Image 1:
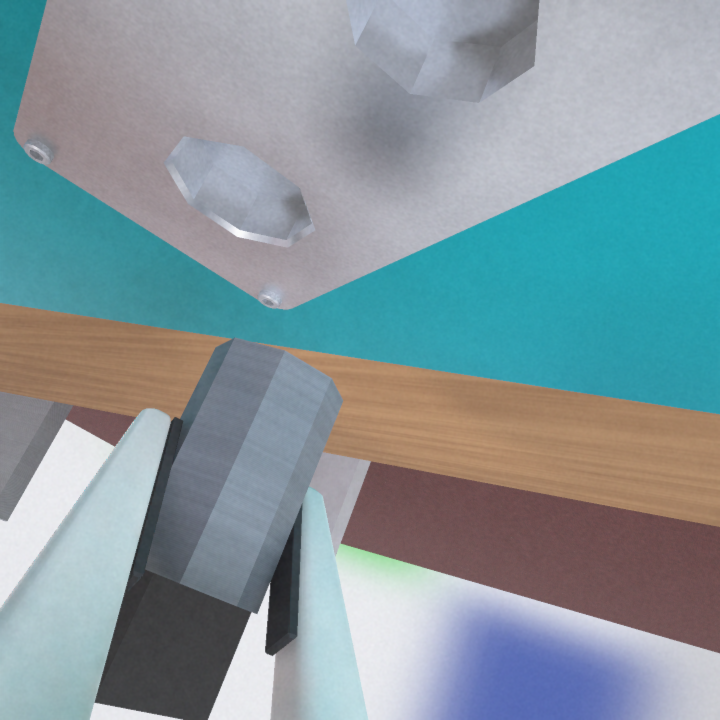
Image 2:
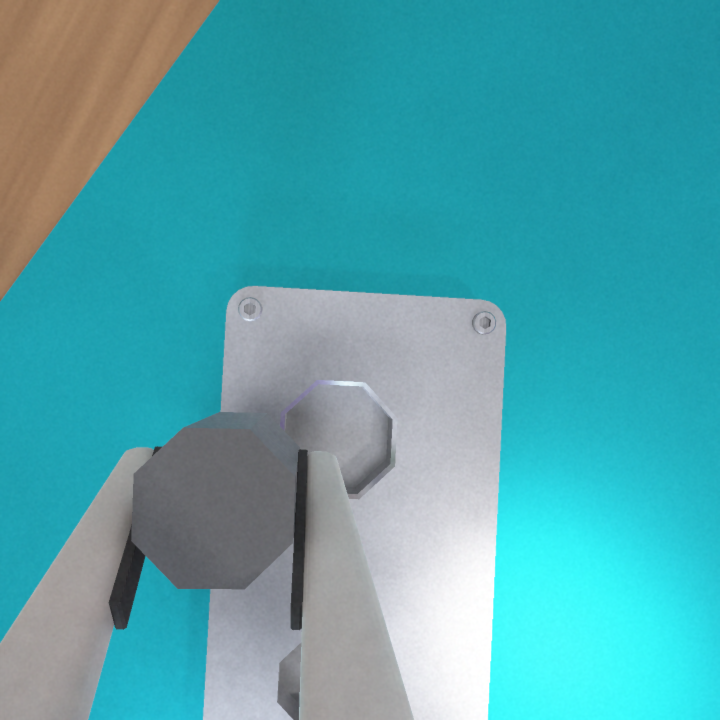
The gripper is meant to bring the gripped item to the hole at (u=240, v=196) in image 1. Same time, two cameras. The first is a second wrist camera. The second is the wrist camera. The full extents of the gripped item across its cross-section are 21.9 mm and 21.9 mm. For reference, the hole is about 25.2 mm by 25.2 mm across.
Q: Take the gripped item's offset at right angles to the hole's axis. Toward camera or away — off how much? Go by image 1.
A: 1 mm away from the camera.

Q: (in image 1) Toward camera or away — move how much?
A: 1 mm toward the camera.

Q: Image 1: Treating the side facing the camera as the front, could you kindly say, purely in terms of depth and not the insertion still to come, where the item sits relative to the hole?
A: Behind it

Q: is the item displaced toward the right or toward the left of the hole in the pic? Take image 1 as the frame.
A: toward the right
